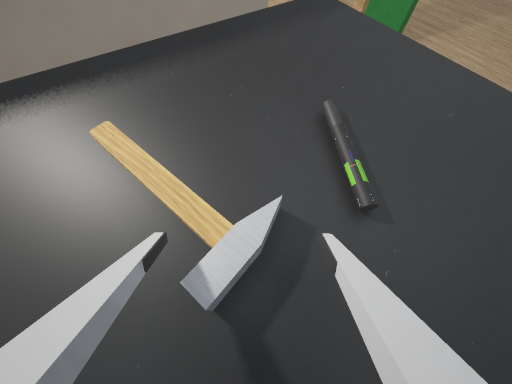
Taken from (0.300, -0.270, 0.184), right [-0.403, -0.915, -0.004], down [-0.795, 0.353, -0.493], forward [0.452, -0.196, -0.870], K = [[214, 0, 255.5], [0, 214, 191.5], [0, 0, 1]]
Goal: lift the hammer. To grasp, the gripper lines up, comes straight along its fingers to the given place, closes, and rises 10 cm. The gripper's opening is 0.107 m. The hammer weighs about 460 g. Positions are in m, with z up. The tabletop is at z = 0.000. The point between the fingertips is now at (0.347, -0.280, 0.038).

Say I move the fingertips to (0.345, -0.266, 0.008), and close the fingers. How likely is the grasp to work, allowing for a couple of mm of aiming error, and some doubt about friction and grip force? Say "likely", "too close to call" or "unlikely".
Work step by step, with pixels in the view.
Open fingertips: (163, 256) and (295, 258)
Their height above the table: 0.008 m
Way in: clear.
The fingers overlap it by 0.033 m from their tips.
Width at the pads: 0.049 m
Once gripped, the pads press on it head-on.
Weight: about 460 g
Center of mass: (224, 243)
The pads can hold that.
Answer: likely

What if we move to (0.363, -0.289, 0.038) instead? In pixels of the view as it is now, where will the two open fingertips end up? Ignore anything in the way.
(174, 212) and (317, 213)

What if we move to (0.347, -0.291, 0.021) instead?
(189, 237) and (326, 238)

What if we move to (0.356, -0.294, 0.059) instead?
(174, 205) and (338, 207)
